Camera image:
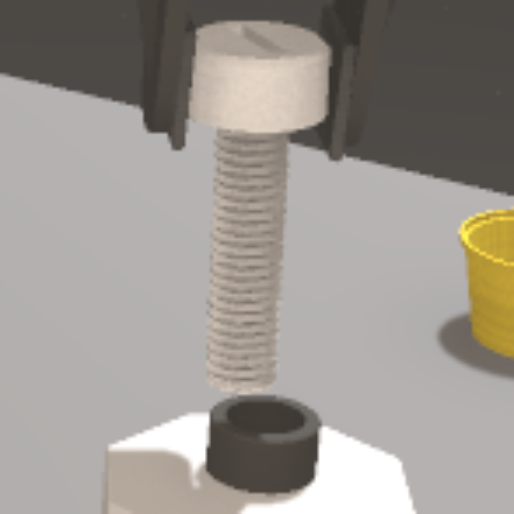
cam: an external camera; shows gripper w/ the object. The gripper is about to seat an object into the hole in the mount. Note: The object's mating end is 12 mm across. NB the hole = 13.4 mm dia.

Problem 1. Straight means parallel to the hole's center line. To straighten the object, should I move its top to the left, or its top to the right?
Top to the right
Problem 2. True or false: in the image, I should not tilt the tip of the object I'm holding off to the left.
False
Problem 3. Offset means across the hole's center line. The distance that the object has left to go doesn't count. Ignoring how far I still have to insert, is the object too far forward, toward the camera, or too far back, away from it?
It's too far forward.
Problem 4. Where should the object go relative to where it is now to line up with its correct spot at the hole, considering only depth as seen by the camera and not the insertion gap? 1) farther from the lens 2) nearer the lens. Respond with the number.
1
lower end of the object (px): [240, 379]
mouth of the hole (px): [265, 416]
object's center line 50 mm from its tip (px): [255, 87]
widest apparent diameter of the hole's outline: 80 px
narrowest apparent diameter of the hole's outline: 34 px
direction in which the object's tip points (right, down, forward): [-0.06, 0.93, 0.37]
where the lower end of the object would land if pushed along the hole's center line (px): [236, 426]
